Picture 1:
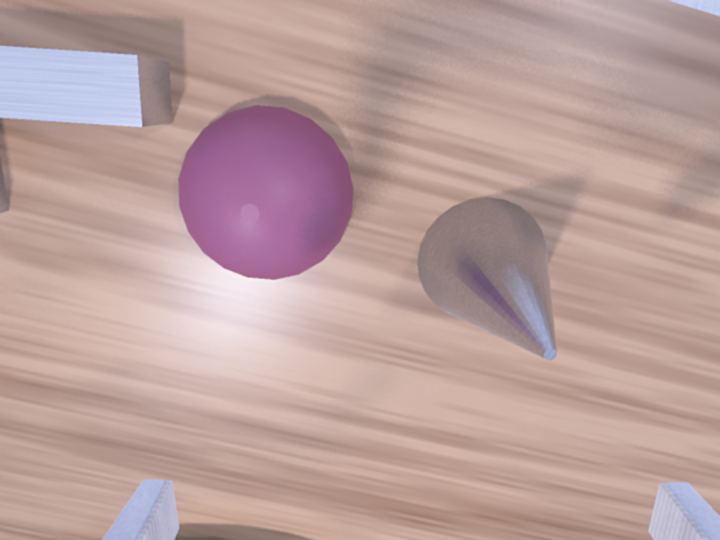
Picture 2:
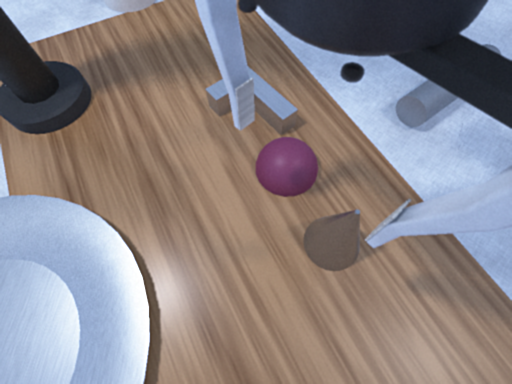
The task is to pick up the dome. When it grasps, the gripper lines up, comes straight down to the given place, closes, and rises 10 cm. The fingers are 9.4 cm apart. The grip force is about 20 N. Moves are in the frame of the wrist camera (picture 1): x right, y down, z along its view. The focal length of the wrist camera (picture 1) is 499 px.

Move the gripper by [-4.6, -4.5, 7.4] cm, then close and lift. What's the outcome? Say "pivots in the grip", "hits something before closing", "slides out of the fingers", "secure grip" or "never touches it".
slides out of the fingers

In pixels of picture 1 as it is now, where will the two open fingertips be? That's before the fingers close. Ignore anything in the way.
[120, 273] and [392, 273]

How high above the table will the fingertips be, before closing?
1.6 cm

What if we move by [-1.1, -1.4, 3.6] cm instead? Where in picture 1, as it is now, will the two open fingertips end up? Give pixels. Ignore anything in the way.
[185, 387] and [533, 389]
